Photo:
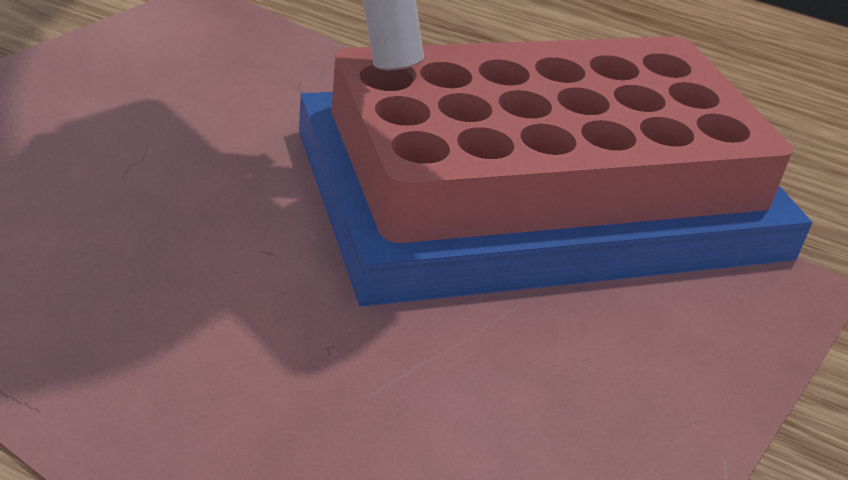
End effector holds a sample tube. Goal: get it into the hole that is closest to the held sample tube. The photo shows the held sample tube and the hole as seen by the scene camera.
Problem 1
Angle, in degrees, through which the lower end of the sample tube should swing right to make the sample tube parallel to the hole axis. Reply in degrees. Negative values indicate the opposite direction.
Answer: -15
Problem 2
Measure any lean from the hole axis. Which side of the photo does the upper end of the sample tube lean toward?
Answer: The left.
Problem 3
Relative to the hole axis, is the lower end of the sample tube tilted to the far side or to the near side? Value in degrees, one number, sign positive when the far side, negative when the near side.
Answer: -14
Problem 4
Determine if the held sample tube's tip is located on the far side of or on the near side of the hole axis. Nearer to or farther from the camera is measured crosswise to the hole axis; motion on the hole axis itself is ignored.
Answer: Far side
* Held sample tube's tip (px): x=399, y=63
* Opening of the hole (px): x=386, y=77
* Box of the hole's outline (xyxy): [359, 64, 412, 91]
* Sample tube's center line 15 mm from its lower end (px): x=392, y=22
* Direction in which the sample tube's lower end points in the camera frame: [0.14, 0.90, 0.41]
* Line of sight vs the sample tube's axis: 76°
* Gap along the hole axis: 4 mm
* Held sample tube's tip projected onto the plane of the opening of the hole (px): x=398, y=72
